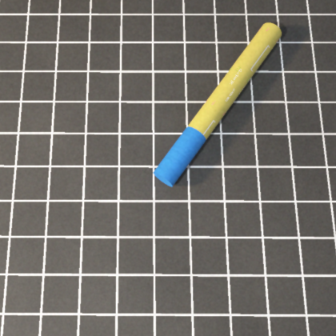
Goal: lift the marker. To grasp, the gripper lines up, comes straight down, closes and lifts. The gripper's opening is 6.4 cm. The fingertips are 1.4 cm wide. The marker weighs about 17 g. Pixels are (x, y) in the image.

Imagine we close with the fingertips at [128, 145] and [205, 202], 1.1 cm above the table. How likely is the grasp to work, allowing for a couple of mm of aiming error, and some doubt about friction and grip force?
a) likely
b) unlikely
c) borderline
c
